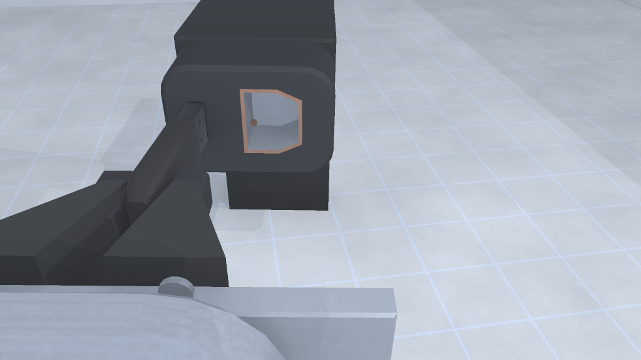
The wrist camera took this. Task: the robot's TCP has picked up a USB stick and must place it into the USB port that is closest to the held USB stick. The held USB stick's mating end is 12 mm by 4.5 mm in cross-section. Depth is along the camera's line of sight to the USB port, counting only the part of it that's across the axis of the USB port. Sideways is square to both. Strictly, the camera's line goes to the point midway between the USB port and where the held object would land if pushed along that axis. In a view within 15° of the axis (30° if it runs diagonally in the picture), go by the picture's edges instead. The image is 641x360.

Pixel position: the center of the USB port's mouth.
(197, 121)

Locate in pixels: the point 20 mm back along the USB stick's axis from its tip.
(176, 157)

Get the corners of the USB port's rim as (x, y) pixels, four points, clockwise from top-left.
(186, 101), (203, 101), (208, 140), (191, 140)

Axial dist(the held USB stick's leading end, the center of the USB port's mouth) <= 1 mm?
yes

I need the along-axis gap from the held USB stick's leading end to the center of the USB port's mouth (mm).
0

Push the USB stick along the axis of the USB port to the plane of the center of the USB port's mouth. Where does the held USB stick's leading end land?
(198, 121)

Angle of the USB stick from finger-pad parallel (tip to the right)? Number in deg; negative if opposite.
5

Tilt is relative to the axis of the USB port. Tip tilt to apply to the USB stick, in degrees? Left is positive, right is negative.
+4°

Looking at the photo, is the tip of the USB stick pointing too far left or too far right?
It's pointing too far right.

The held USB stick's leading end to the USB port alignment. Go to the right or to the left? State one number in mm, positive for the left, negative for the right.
0

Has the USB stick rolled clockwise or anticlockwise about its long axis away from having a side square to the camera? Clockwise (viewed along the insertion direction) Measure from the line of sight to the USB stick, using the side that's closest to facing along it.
anticlockwise
